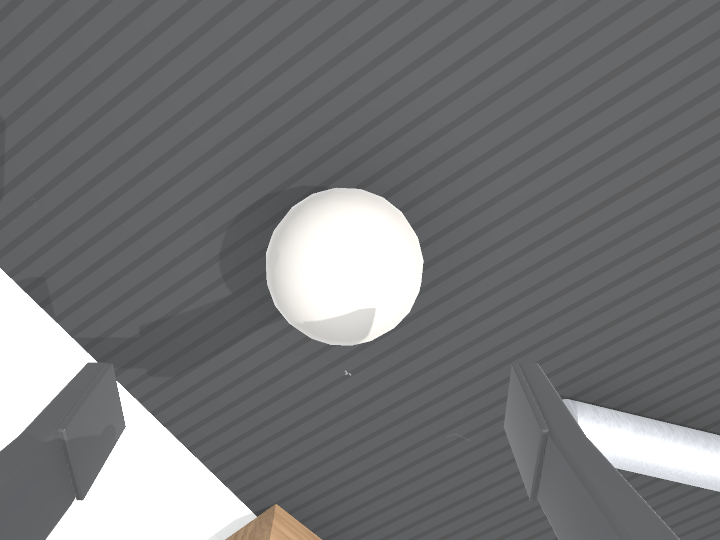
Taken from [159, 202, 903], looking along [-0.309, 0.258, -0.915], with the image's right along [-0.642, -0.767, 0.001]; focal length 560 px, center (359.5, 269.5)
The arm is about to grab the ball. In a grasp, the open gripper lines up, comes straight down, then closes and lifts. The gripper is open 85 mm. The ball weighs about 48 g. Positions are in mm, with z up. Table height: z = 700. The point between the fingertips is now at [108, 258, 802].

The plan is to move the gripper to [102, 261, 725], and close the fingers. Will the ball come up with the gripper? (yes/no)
yes

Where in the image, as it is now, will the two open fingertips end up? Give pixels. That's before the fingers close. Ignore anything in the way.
[214, 278] and [456, 278]

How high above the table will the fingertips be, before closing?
25 mm
